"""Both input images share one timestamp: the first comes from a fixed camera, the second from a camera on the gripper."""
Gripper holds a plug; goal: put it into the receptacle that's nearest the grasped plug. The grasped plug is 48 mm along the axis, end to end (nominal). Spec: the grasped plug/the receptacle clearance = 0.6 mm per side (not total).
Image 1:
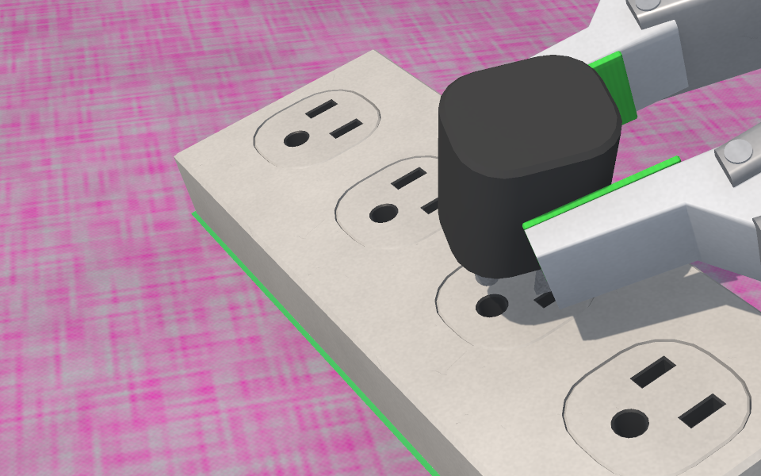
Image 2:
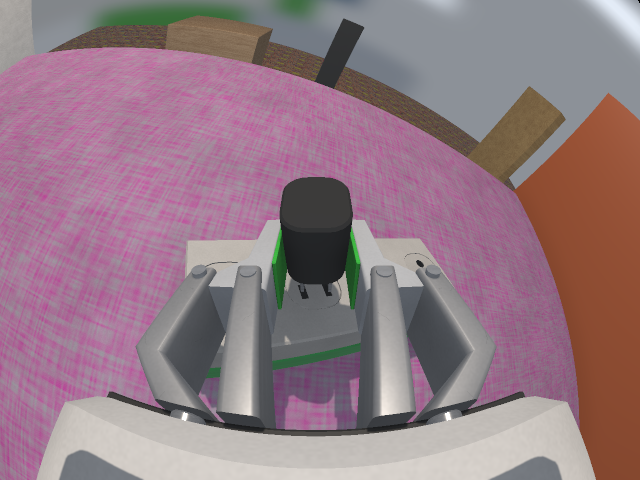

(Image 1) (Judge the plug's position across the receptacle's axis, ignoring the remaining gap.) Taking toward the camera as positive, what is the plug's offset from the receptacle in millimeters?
-0.7 mm
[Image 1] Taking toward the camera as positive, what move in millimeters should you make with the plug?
0.7 mm
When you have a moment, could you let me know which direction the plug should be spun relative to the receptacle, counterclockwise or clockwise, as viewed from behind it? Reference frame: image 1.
Counterclockwise
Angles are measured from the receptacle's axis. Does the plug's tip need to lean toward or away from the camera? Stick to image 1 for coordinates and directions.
It needs to lean toward the camera.
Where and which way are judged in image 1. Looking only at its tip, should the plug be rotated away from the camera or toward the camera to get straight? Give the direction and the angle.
Toward the camera, 15°
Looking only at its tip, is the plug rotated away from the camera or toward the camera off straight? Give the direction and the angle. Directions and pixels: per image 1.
Away from the camera, 15°
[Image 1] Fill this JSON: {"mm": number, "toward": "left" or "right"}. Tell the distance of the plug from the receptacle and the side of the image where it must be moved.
{"mm": 0.7, "toward": "left"}
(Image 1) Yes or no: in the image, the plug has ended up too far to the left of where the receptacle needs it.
No
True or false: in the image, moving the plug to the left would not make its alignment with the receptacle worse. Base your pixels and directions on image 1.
True
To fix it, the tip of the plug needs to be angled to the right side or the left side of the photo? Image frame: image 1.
It needs to be angled to the right side.
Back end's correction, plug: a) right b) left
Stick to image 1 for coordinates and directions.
b
